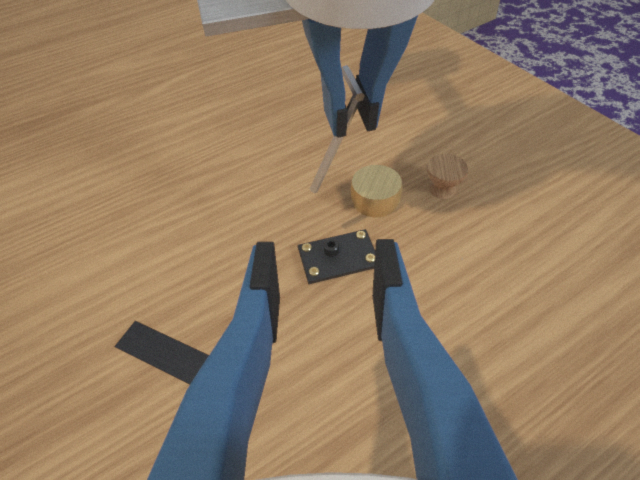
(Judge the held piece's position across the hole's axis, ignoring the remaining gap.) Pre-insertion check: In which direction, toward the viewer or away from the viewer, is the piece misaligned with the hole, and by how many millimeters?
Away from the viewer, 5.8 mm
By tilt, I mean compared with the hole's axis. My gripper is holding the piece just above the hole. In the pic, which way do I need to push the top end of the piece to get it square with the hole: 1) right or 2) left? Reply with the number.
2
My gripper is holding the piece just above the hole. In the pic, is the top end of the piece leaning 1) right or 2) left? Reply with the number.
1
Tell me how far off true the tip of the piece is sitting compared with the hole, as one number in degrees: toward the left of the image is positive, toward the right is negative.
23°
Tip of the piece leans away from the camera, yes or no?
No
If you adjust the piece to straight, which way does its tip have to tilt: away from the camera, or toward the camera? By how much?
Away from the camera, 5 degrees
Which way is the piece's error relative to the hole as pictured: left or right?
Left
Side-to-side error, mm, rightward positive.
-9.0 mm
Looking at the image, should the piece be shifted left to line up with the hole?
No
